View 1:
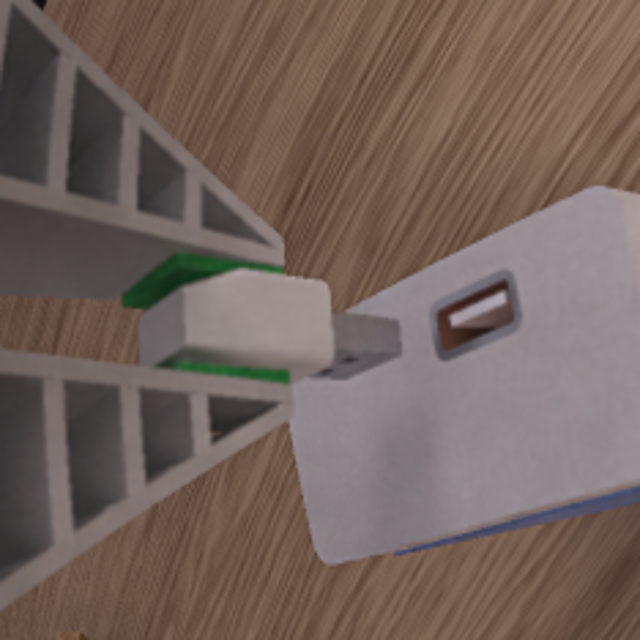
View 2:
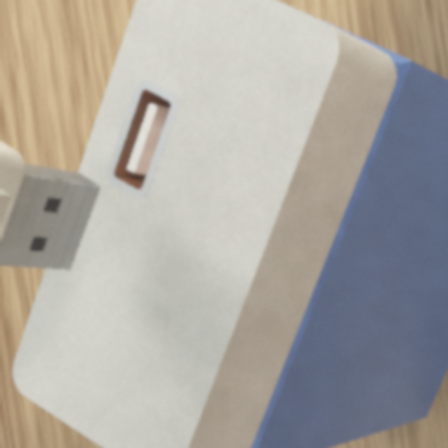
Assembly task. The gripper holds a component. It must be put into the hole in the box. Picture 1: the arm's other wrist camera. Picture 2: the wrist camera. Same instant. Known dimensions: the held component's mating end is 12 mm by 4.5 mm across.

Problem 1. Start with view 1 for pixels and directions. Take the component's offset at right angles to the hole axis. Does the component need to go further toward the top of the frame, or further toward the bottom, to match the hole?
Further toward the top
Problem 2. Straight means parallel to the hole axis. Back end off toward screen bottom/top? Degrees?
Toward screen top, 5°
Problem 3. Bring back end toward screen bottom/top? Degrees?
Toward screen bottom, 5°
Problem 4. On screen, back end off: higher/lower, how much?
Higher, 5°
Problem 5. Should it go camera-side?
Yes.
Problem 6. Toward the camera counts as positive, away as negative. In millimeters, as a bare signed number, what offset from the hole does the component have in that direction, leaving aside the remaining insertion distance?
-11.6
